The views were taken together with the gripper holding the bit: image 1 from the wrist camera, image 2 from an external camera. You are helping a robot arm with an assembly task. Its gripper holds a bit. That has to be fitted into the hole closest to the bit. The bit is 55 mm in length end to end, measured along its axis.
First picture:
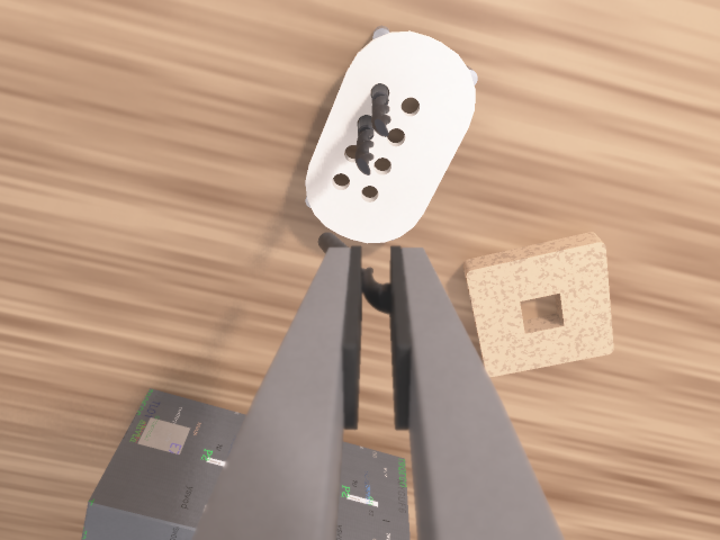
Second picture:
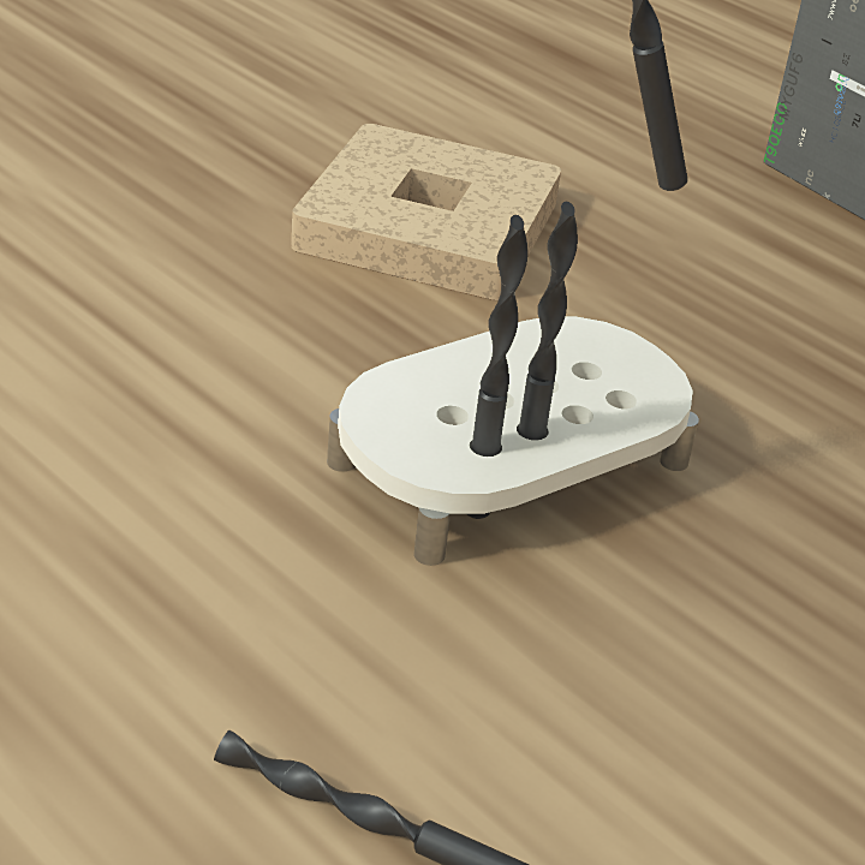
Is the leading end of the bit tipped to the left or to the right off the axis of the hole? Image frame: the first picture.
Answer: Left

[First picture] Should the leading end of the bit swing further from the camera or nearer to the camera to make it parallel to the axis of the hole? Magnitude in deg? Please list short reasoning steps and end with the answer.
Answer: Leading end at x=327, y=241
50 mm back along its center line: x=380, y=294
If it were straight, that would be at x=303, y=371
The difference has a component of 76.8 px nearer to the camera
At about 5.37 px/mm, that's 76.8 / 5.37 = 14.3 mm
Its rear end leans asin(14.3 / 50) = 17° that way, so its leading end points further from the camera
Answer: 17° nearer

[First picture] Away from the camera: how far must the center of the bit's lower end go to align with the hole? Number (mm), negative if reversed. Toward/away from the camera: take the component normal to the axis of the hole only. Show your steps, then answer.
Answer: The first picture: leading end at x=327, y=241, hole at x=341, y=181
The second picture: leading end at x=673, y=184, hole at x=621, y=399
Let g be the gap along the axis, d the offset away from the first picture's camera, and s the offset to the right in the first picture
s ≈ -1.0 mm
In the first picture it looks 14.3 mm out along the axis: 0.32 g + 0.95 d + 0.01 s = 14.3
In the second picture it looks 34.0 mm out along the axis: 0.82 g + 0.49 d + 0.29 s = 34.0
Solving: g = 41.1 mm, d = 1.2 mm
Answer: -1.2
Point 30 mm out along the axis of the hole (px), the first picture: x=334, y=219
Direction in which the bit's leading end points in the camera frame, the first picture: [-0.22, -0.21, 0.95]
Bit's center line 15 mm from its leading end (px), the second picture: x=658, y=100
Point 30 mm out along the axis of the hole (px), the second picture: x=651, y=245
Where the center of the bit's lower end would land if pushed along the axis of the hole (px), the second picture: x=630, y=399
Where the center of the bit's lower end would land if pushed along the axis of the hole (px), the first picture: x=337, y=185

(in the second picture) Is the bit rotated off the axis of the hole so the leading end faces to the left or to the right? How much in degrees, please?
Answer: 18° right

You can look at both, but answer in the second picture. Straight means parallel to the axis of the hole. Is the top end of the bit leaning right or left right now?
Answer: Left
